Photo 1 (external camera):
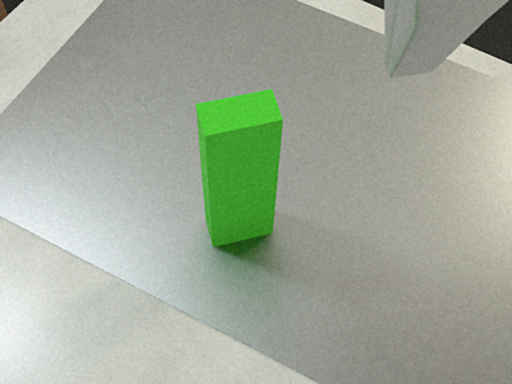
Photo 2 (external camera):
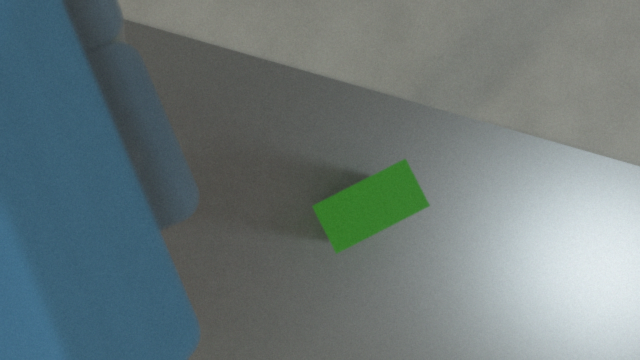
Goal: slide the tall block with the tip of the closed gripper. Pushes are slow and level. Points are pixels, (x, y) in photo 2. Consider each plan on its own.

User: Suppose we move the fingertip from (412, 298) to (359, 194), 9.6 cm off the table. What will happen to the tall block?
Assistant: It starts to tip over.

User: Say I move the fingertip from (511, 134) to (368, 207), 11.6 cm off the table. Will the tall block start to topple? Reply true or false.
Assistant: true
